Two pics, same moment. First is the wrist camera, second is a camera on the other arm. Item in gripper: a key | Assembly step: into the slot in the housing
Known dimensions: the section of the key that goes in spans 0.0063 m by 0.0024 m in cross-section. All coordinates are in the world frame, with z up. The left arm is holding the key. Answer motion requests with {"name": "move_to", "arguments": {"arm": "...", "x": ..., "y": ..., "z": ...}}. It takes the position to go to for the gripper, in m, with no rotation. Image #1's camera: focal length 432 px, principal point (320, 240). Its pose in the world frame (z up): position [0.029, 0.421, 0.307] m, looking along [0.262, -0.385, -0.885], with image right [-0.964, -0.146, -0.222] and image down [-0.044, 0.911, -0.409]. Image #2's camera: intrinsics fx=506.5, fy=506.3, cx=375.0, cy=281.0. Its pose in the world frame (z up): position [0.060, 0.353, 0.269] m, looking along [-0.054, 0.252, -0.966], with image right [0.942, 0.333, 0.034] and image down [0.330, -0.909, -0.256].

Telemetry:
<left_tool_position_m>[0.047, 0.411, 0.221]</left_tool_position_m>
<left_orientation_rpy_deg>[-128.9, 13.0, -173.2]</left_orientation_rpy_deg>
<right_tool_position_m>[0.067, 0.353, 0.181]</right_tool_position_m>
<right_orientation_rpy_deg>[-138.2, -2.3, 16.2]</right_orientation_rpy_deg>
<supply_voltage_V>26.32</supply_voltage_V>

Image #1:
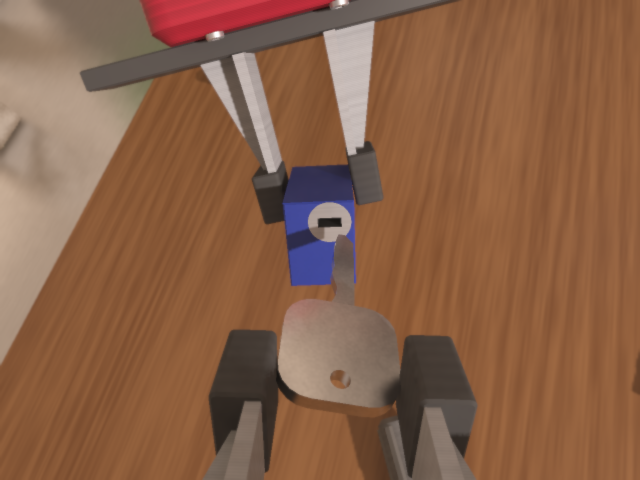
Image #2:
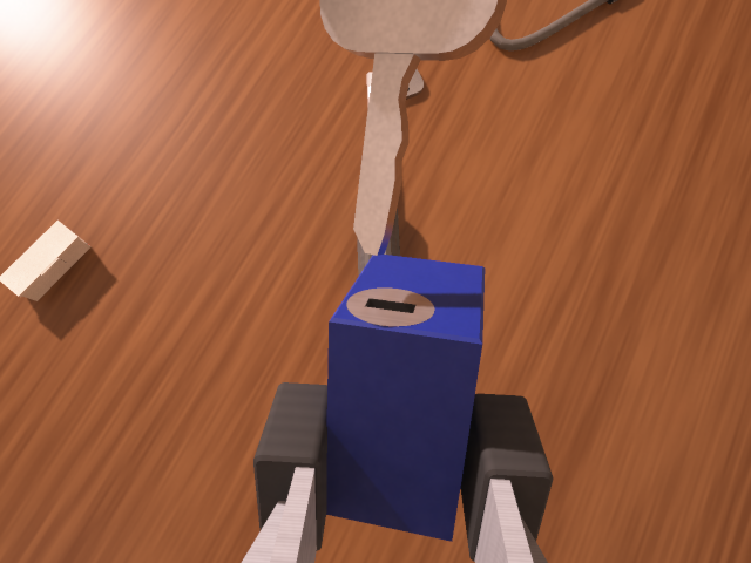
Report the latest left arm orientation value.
[-128.9, 13.0, -173.2]

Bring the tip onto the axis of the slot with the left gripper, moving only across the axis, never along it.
{"name": "move_to", "arguments": {"arm": "left", "x": 0.050, "y": 0.410, "z": 0.223}}
